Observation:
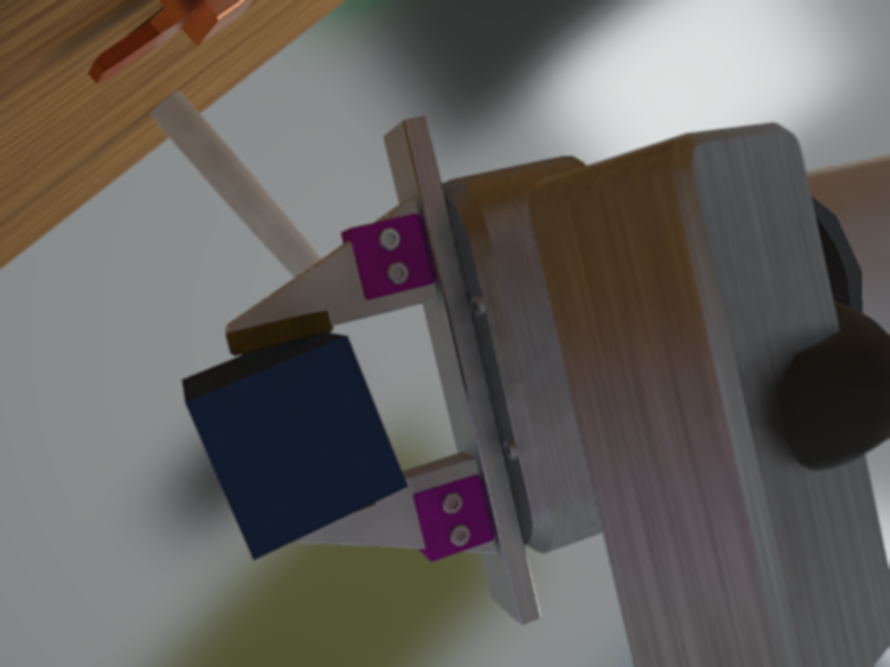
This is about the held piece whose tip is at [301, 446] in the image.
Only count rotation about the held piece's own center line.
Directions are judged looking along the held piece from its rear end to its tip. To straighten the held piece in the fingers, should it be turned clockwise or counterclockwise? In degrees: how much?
8° counterclockwise

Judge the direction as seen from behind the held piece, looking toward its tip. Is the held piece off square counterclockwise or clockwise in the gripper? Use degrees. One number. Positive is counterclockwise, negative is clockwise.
-8

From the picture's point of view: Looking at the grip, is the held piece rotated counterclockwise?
Yes

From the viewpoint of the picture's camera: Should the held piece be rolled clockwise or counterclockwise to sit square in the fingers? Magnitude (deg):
8° clockwise
